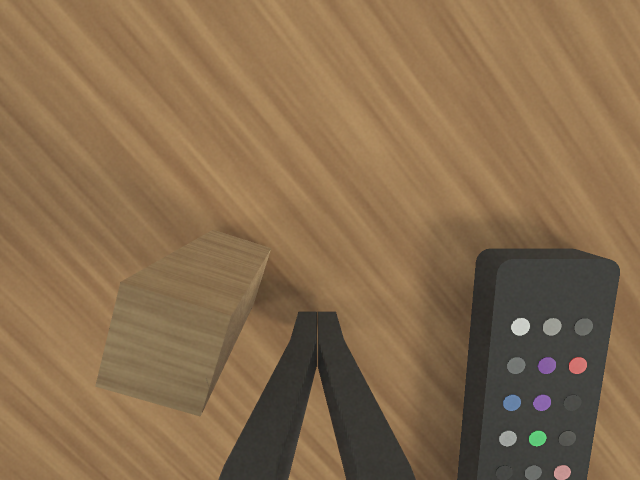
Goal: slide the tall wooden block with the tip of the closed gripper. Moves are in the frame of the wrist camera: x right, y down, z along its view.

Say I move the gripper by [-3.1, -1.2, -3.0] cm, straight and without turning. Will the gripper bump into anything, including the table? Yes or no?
Yes
